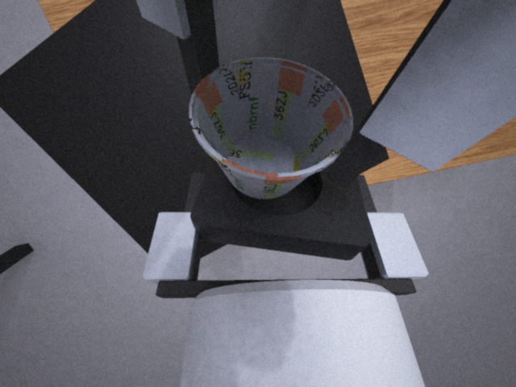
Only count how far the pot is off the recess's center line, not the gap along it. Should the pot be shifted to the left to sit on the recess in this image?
No
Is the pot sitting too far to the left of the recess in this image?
Yes
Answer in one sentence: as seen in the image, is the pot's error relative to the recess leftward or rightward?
Its error is leftward.
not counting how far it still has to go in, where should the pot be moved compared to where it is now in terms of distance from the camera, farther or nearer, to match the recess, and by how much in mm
nearer, 3.1 mm
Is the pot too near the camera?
No
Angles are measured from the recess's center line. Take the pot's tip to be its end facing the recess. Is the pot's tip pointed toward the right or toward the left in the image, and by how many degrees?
Toward the left, 2°
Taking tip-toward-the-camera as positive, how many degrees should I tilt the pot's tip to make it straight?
11 degrees
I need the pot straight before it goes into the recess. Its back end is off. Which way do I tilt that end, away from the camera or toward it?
Away from the camera.
